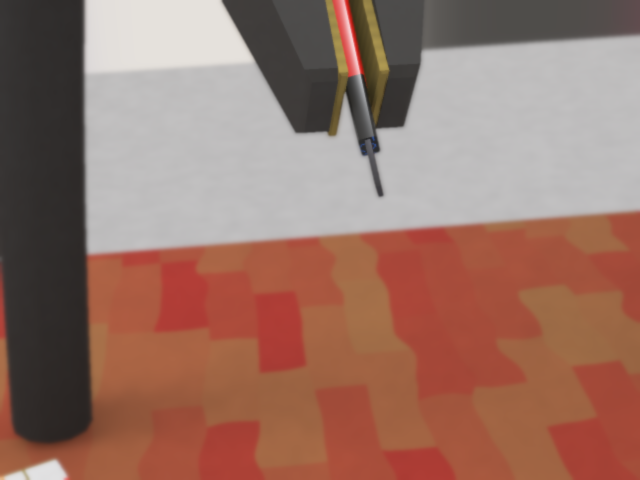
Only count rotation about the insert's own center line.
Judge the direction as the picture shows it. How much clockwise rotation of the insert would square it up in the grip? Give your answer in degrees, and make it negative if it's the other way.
18

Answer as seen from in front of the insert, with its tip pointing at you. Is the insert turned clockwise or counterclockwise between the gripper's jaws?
counterclockwise

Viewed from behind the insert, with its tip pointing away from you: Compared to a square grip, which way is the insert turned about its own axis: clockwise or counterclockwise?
clockwise
